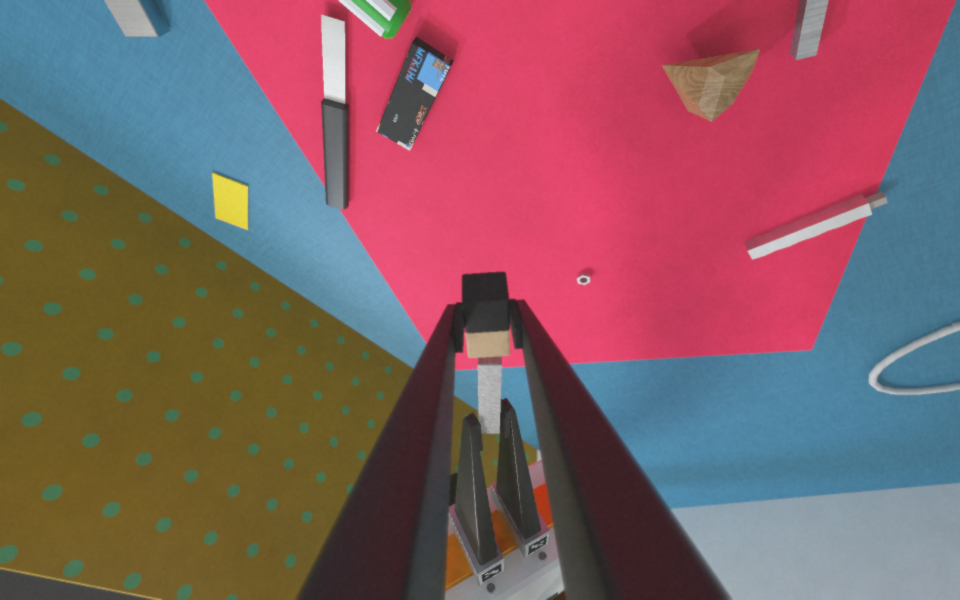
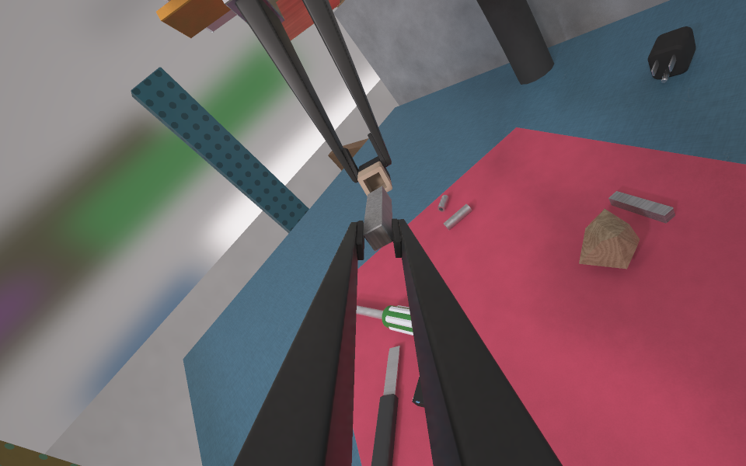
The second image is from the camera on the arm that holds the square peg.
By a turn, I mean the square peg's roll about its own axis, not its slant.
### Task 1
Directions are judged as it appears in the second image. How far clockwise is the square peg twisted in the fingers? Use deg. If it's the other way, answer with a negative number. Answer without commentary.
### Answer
-29
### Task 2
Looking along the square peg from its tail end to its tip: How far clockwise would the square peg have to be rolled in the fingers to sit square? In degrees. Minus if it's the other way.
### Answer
29
